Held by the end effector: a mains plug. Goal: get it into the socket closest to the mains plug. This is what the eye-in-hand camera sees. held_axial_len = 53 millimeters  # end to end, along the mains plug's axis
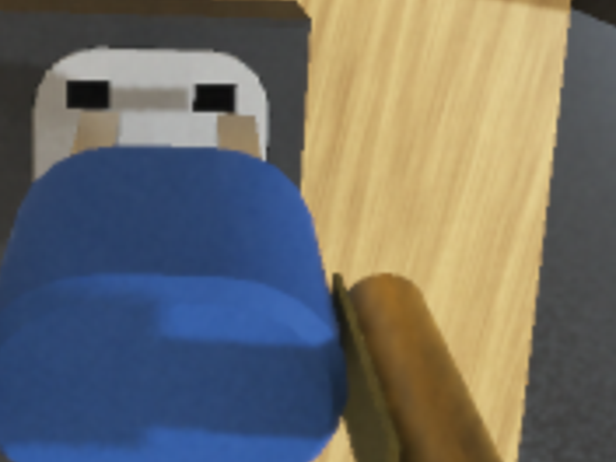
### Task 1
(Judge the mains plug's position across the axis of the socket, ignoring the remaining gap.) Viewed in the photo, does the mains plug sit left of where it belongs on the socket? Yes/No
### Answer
No
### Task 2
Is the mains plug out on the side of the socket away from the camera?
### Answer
Yes
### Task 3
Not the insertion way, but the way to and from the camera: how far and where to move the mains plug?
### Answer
1.6 mm closer to the camera
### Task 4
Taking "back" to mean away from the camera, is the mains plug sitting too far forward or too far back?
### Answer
too far back
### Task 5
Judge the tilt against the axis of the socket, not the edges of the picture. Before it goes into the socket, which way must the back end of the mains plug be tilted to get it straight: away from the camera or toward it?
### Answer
The back end must be tilted 9° toward the camera.
